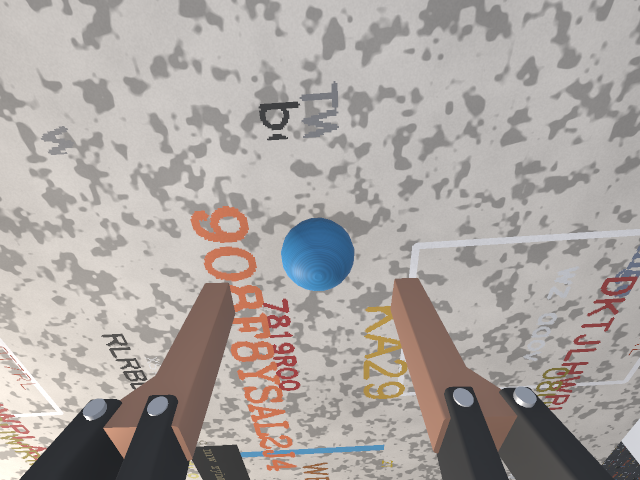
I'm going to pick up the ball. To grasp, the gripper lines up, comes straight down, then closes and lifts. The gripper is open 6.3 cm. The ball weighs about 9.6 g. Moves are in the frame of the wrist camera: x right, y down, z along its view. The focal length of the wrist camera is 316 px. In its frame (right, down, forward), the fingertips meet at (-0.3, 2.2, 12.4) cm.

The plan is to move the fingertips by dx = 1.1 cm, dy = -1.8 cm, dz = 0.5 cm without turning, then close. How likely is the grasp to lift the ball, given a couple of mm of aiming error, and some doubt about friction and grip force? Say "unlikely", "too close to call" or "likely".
too close to call
